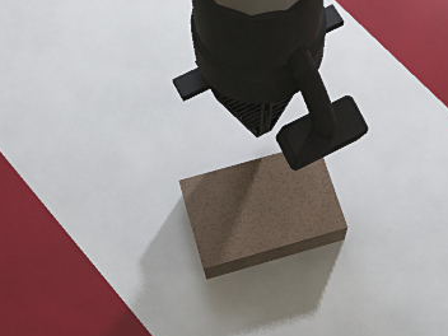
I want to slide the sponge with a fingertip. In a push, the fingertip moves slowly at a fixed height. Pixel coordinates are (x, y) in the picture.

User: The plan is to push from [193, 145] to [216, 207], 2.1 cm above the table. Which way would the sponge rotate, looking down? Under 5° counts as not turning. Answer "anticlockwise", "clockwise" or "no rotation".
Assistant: anticlockwise
